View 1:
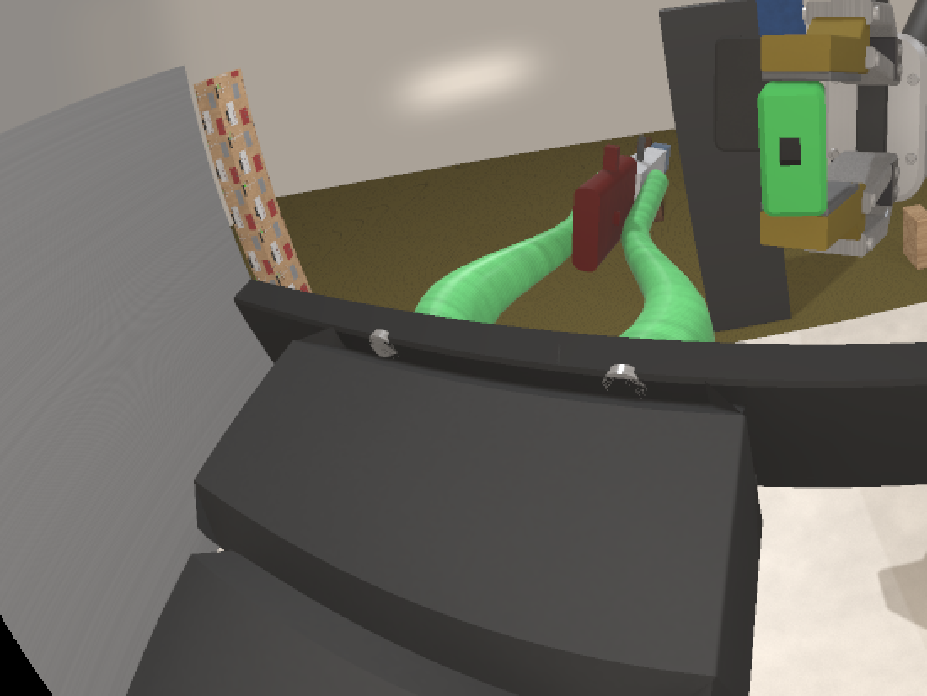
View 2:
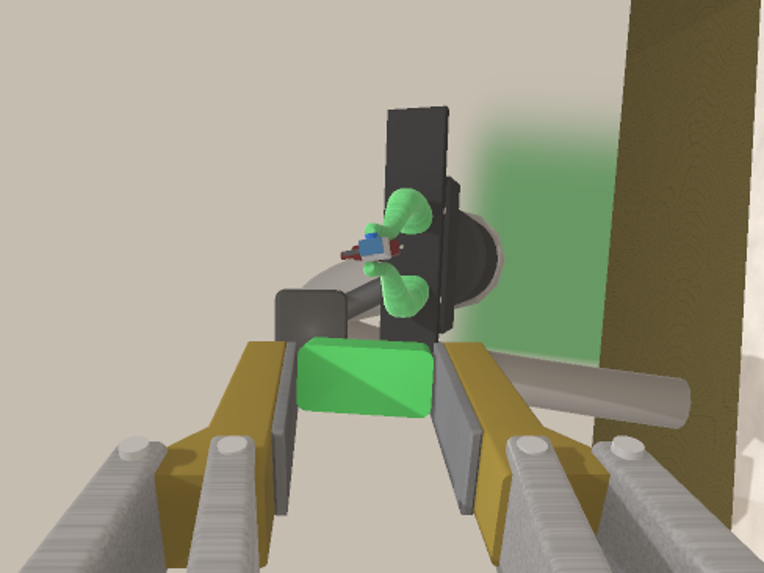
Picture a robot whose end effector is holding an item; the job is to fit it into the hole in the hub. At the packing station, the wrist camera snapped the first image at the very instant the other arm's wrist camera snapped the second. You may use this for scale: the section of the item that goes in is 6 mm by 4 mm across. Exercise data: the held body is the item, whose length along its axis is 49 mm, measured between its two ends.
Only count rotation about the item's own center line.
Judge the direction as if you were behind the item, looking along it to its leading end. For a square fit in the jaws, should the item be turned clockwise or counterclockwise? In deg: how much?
counterclockwise, 10°
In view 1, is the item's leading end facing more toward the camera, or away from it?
away
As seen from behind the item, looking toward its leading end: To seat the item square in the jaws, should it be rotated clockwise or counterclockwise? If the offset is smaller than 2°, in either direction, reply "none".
counterclockwise
